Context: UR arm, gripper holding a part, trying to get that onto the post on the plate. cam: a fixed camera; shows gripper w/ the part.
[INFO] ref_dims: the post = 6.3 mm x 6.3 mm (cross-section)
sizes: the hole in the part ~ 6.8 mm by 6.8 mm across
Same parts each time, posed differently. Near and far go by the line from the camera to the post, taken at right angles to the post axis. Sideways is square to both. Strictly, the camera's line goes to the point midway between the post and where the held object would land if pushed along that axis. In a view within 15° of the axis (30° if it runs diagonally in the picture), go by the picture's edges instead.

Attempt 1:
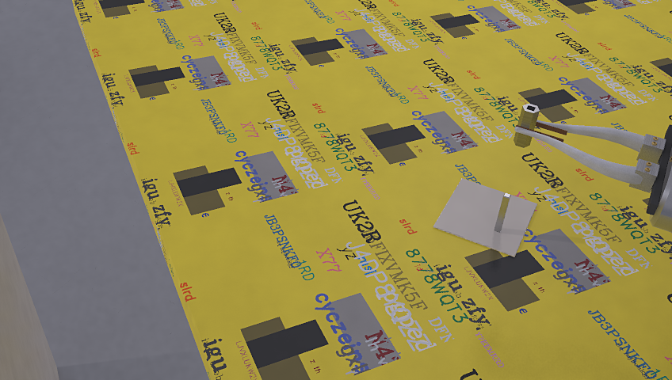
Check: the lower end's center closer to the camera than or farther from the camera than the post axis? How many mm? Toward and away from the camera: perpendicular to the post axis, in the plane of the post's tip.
0.0 mm
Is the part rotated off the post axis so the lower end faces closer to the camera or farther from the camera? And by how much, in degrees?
0°
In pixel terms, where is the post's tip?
(507, 195)

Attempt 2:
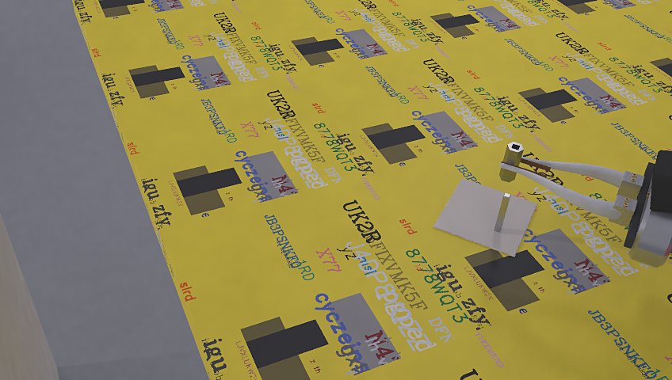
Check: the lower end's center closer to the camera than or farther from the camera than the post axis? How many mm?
0.7 mm farther
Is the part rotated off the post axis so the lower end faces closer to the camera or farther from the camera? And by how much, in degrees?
3° farther
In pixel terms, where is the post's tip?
(507, 195)

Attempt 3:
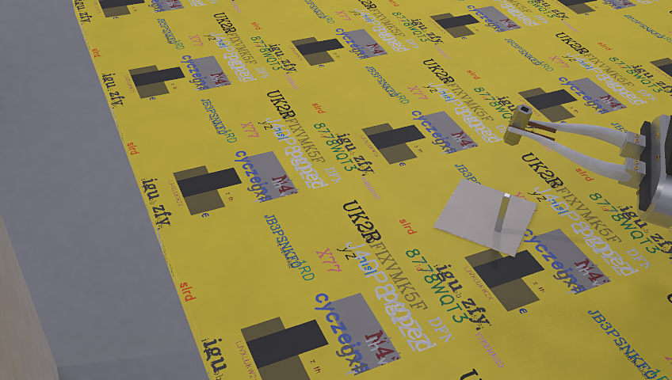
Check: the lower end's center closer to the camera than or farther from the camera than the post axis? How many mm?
16.1 mm farther
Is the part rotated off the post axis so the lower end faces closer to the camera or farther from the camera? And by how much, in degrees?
1° farther
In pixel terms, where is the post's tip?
(507, 195)

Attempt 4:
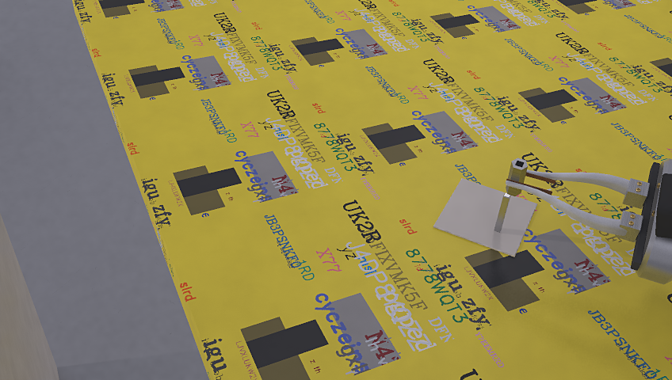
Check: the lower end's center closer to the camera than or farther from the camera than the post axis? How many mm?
0.5 mm closer
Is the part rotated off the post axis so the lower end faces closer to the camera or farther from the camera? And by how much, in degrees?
10° farther
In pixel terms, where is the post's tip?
(507, 195)

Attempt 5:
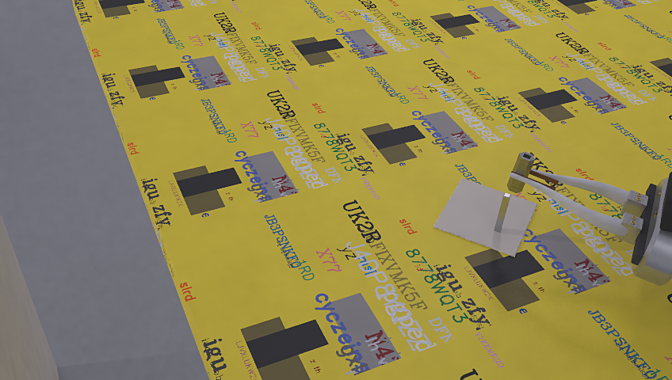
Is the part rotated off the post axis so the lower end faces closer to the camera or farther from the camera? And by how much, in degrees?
5° closer
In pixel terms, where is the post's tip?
(507, 195)

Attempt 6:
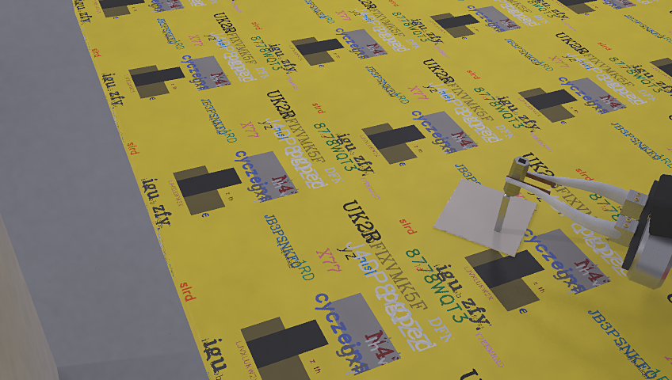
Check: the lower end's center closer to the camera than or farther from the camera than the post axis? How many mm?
0.3 mm closer
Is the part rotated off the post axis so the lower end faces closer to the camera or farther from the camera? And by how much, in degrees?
2° closer
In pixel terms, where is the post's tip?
(507, 195)
